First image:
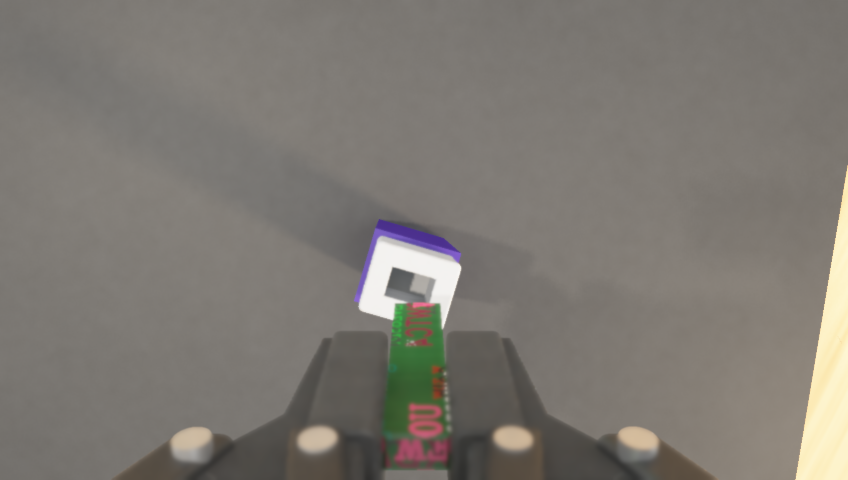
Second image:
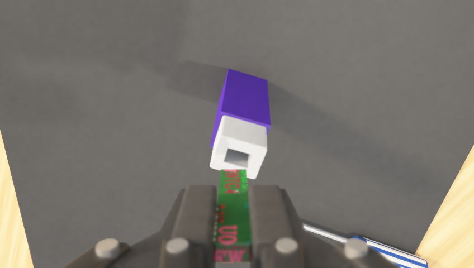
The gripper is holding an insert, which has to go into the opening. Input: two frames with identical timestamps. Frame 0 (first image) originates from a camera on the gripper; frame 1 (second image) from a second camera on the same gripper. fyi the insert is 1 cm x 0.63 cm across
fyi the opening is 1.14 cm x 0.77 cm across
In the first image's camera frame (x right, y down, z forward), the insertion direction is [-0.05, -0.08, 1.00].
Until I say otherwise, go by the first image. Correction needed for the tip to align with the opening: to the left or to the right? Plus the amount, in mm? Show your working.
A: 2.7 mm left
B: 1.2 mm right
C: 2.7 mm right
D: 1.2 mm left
Tip at (417, 314), opening at (409, 287)
Gap along the axis ≈ 17.5 mm
Pushed straight in, it lands at (414, 301)
Its miss has a component of 4.7 px to the right
Scale that way ≈ 4.04 px/mm
Offset = 4.7 / 4.04 = 1.2 mm
Answer: D
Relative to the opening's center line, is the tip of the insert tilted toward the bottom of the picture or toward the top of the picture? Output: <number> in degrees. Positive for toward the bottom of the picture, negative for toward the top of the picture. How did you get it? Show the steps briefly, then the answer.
Tip at (417, 314)
30 mm back along its center line: (416, 384)
If it were straight, that would be at (425, 348)
The difference has a component of 37.6 px toward the bottom of the picture
At about 5.61 px/mm, that's 37.6 / 5.61 = 6.7 mm
Its rear end leans asin(6.7 / 30) = 13° that way, so its tip points toward the top of the picture
Answer: -13
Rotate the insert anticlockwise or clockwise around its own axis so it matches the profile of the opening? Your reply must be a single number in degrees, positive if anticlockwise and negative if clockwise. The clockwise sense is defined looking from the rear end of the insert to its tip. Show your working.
Across its tip, its midline runs from (397, 314) to (437, 314)
Matched to the opening, that would run from (398, 309) to (436, 320)
So it's rolled about 17° anticlockwise
Answer: -17
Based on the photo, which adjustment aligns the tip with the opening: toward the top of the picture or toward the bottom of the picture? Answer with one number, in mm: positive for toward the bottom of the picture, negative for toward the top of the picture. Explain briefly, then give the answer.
Tip at (417, 314), opening at (409, 287)
Gap along the axis ≈ 17.5 mm
Pushed straight in, it lands at (414, 301)
Its miss has a component of 14.0 px toward the bottom of the picture
Scale that way ≈ 4.01 px/mm
Offset = 14.0 / 4.01 = 3.5 mm
Answer: -3.5
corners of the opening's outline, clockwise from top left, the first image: (392, 266), (436, 279), (427, 308), (383, 295)
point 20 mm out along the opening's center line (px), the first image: (412, 301)
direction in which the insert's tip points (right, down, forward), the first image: [-0.01, -0.30, 0.96]
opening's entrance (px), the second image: (238, 158)
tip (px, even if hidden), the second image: (233, 175)
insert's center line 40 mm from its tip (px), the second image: (232, 232)
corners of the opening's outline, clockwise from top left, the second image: (228, 148), (253, 155), (247, 168), (223, 162)
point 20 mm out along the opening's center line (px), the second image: (236, 187)
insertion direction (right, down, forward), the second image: [0.04, -0.50, 0.86]
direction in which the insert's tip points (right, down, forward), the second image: [-0.01, -0.30, 0.96]
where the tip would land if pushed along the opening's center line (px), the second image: (235, 151)
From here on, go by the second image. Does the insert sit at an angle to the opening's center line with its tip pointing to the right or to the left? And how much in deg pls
left, 2 degrees
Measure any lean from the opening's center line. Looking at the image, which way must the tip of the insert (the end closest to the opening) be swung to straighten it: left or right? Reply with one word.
right
